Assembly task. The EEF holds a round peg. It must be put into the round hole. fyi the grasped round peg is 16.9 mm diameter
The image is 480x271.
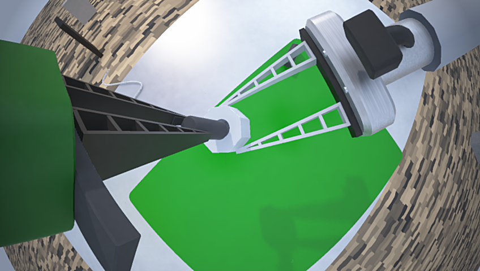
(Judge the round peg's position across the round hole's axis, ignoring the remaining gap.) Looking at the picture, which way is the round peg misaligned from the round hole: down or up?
Down

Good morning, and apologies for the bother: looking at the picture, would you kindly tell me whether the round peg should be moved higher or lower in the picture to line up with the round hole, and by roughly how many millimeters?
Higher, by 2 mm

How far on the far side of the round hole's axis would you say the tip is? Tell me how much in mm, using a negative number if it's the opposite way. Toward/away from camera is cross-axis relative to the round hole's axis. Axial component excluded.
-1
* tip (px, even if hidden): [220, 130]
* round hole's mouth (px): [221, 128]
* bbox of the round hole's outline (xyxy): [213, 119, 229, 137]
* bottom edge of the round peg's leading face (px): [219, 138]
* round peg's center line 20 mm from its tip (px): [206, 129]
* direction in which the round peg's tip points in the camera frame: [0.43, 0.02, 0.90]
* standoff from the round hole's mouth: 3 mm
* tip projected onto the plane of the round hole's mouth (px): [221, 130]
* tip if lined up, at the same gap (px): [219, 128]
